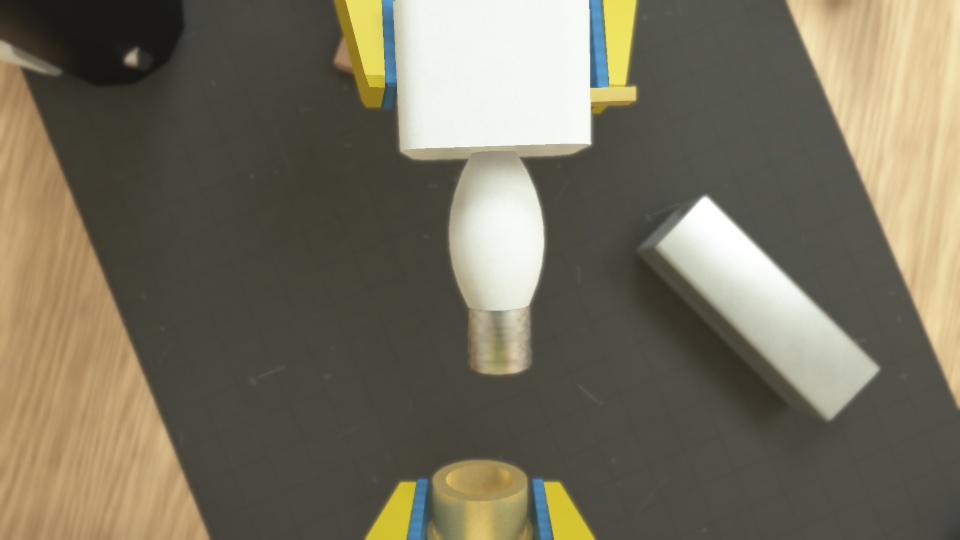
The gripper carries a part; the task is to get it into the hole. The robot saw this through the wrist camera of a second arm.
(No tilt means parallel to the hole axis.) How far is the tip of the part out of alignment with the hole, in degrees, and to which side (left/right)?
1.8 degrees, right
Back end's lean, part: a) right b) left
b
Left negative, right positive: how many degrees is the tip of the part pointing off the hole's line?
1.8°
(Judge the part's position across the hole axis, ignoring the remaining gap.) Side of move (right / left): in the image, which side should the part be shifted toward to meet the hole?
Left
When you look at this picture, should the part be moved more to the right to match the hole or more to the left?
left
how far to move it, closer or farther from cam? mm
closer, 1 mm
